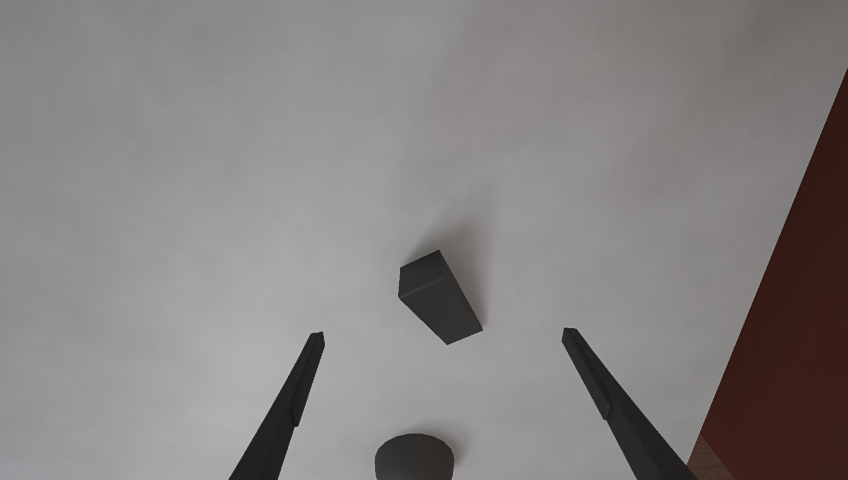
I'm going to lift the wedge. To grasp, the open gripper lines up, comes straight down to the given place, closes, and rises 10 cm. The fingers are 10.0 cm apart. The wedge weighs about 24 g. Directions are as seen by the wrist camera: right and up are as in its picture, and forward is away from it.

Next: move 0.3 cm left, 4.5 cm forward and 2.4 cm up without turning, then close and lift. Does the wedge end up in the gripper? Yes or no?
No
